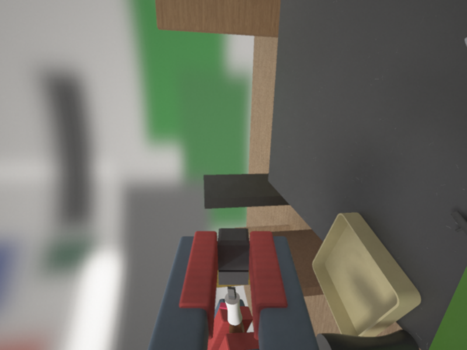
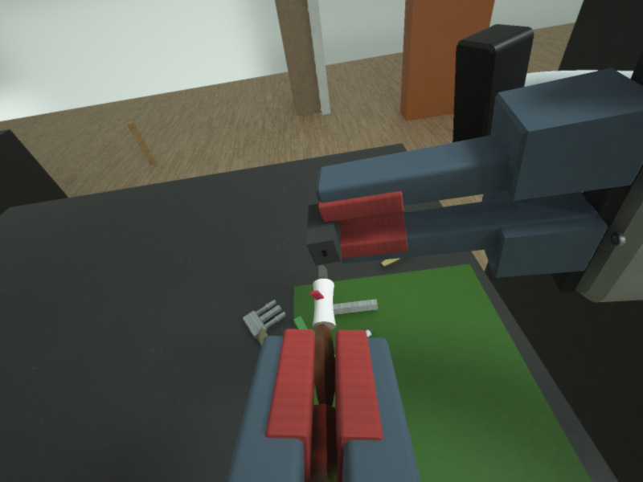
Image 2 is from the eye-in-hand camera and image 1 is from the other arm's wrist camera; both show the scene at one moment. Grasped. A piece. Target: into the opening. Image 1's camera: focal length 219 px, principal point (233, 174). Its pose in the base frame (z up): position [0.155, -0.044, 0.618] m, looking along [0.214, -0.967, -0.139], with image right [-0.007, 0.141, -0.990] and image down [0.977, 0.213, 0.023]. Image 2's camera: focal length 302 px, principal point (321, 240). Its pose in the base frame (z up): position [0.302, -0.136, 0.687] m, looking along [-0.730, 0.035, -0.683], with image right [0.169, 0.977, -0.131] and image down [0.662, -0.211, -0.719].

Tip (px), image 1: (230, 287)
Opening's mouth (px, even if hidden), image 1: (233, 275)
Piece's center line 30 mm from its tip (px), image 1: (236, 327)
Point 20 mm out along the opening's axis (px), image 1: (233, 304)
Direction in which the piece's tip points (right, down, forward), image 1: [-0.09, -0.91, -0.40]
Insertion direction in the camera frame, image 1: [0.00, -0.91, -0.40]
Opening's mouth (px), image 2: (324, 253)
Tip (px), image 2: (323, 267)
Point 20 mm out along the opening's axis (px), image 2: (323, 298)
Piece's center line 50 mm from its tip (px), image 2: (325, 431)
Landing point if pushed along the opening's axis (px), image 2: (323, 251)
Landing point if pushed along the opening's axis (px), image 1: (230, 275)
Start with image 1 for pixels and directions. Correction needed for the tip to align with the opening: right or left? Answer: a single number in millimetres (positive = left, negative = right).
-1.2
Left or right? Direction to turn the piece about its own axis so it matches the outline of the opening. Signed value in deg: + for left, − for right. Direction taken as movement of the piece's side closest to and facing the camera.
-11.2
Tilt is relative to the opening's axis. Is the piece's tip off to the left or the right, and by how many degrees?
The left, 5.2°
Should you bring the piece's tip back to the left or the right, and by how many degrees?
The right, 5.2°
